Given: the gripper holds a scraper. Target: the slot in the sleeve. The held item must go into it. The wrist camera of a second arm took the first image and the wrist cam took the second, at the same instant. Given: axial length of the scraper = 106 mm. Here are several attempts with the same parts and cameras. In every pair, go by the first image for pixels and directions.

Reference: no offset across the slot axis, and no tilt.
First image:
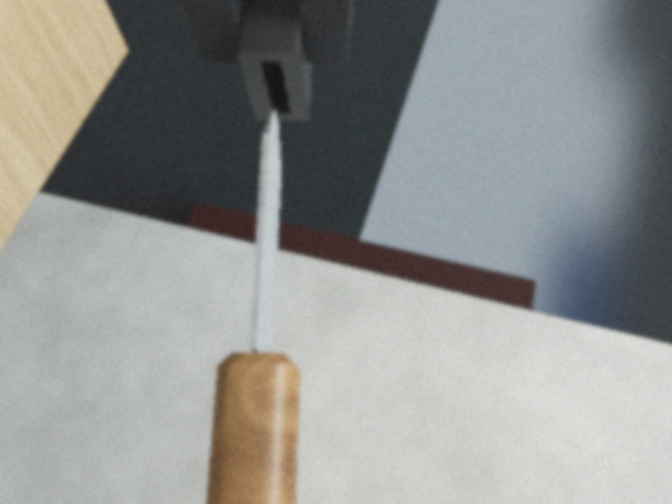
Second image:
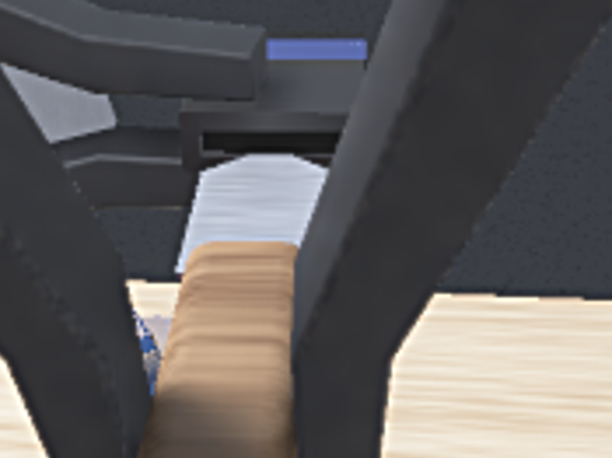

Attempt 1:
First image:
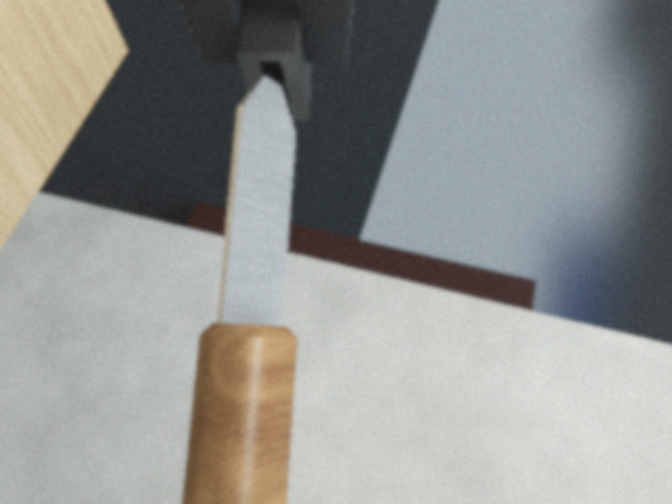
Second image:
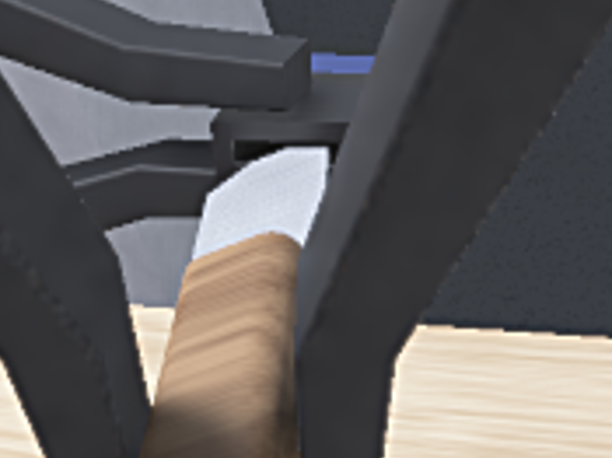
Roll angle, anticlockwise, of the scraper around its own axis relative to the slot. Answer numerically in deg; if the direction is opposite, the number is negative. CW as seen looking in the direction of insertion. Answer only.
20

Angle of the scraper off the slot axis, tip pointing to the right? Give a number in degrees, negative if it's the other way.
1

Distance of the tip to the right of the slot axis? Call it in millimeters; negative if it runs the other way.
-1.0

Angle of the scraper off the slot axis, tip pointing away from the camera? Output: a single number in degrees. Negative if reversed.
-9

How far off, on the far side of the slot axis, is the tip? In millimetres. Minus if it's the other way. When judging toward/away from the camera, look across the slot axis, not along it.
-5.7
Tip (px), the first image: (271, 81)

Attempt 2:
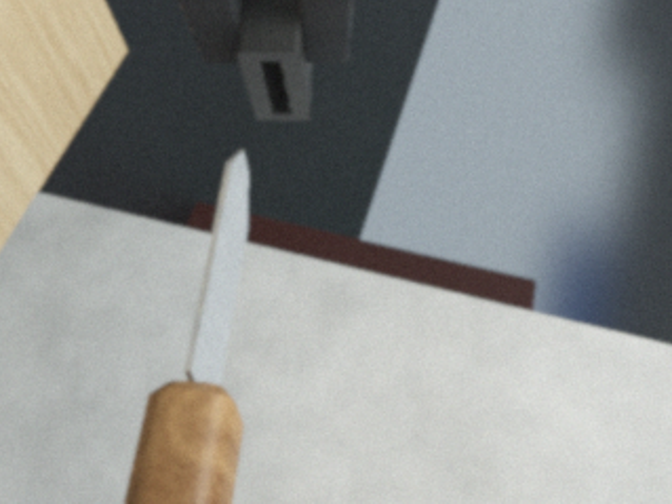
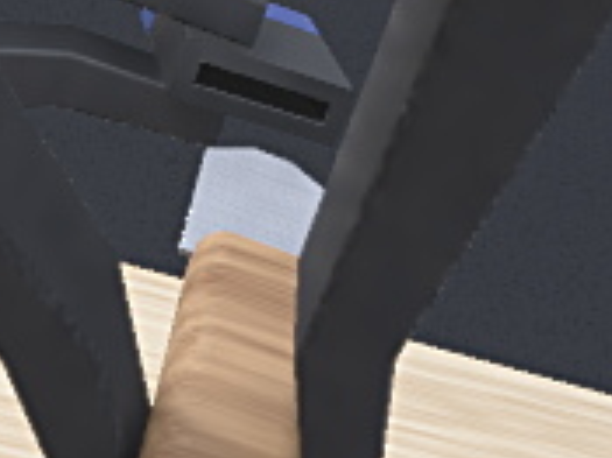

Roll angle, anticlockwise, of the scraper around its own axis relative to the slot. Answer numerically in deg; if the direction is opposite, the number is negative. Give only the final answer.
1

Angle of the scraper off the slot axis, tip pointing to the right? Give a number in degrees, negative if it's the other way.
5

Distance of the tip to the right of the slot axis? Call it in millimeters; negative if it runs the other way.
-5.3

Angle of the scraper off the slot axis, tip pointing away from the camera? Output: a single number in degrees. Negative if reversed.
14

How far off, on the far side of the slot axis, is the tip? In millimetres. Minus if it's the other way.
1.1
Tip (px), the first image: (244, 160)

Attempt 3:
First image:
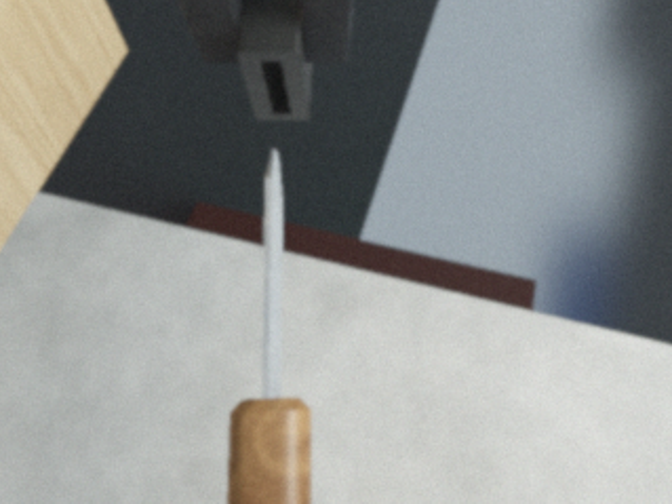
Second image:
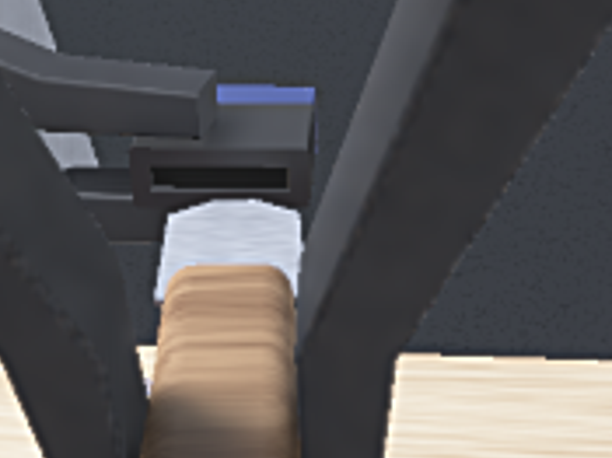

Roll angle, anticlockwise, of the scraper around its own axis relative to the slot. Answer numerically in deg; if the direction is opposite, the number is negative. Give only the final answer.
0

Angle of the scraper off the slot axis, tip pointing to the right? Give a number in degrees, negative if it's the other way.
-2

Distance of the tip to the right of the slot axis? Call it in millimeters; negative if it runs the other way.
0.5

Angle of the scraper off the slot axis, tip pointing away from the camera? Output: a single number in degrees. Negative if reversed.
-4

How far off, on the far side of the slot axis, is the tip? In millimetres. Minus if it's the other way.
3.8
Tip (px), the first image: (275, 152)

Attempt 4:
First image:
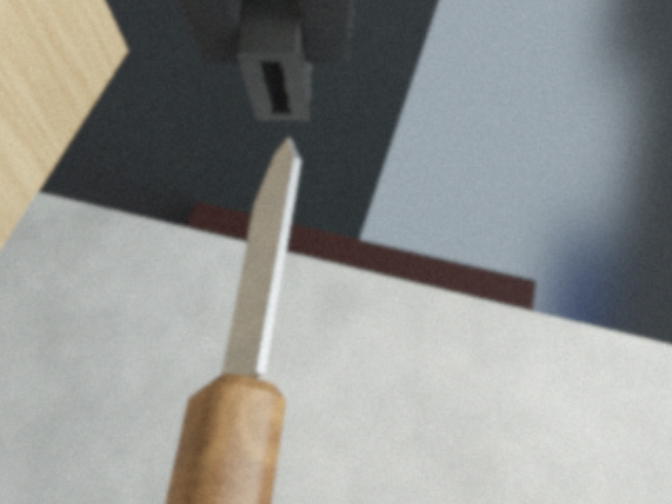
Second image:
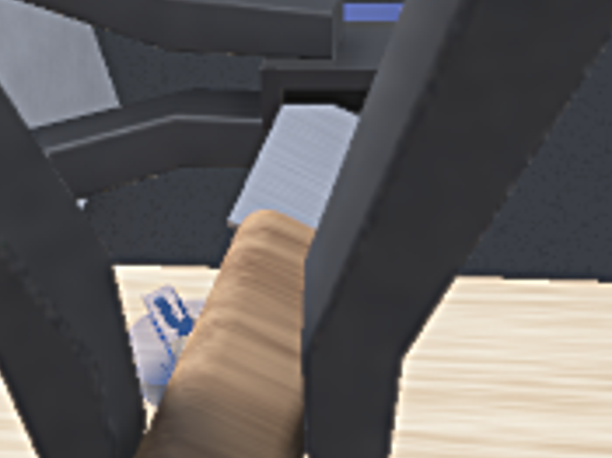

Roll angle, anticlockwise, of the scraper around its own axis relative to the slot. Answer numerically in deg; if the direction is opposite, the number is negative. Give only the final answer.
-24

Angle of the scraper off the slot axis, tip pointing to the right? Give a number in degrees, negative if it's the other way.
7

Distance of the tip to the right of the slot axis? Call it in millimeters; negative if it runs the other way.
2.0

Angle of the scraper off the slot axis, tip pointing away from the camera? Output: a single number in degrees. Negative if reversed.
9

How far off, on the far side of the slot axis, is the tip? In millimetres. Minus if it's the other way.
-0.3
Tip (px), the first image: (283, 146)
